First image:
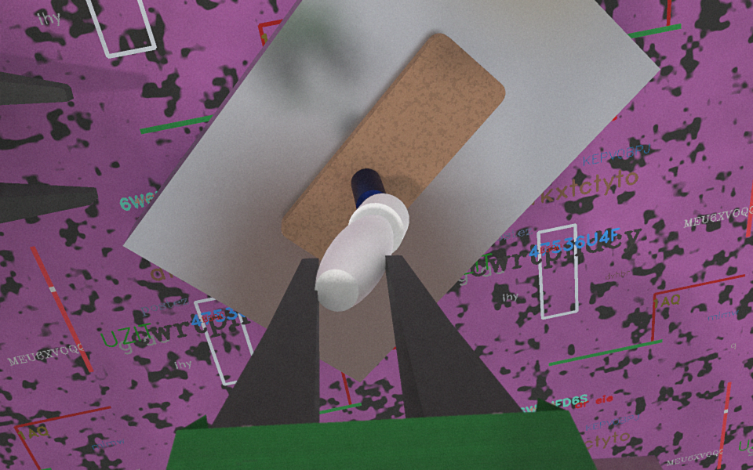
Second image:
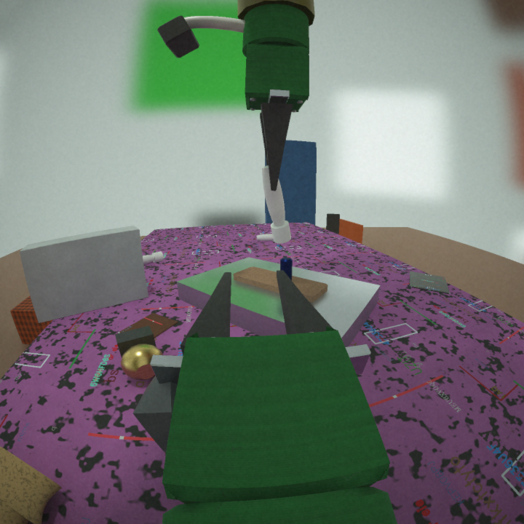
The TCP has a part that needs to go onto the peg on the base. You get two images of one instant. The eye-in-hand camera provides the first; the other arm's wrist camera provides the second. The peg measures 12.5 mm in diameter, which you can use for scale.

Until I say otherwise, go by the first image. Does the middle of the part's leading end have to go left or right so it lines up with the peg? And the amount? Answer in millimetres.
2.2 mm left
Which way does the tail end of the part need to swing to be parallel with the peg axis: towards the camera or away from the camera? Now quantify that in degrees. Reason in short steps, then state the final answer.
Leading end at (383, 219)
50 mm back along its center line: (356, 260)
If it were straight, that would be at (407, 296)
The difference has a component of 43.6 px towards the camera
At about 3.18 px/mm, that's 43.6 / 3.18 = 13.7 mm
Its tail end leans asin(13.7 / 50) = 16° that way, so its leading end points away from the camera
=> 16 deg away
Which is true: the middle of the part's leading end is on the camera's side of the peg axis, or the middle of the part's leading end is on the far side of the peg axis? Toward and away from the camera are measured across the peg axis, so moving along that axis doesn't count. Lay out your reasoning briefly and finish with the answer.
The first image: leading end at (383, 219), peg at (373, 207)
The second image: leading end at (282, 239), peg at (286, 258)
Let g be the gap along the axis, d the offset away from the first image's camera, and s the offset to the right in the first image
s ≈ 2.2 mm
In the first image it looks 4.8 mm out along the axis: 0.42 g + 0.91 d - 0.01 s = 4.8
In the second image it looks 19.0 mm out along the axis: 0.96 g + 0.11 d + 0.25 s = 19.0
Solving: g = 19.7 mm, d = -3.8 mm
=> camera's side
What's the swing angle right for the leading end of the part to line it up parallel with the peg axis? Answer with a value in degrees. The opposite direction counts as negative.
-12
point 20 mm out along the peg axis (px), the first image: (380, 230)
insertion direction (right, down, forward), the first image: [-0.12, -0.44, 0.89]
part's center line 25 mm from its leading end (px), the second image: (278, 216)
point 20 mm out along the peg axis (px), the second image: (286, 238)
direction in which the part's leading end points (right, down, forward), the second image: [0.21, 0.82, 0.54]
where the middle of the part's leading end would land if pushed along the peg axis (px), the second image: (282, 258)
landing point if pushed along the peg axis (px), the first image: (376, 196)
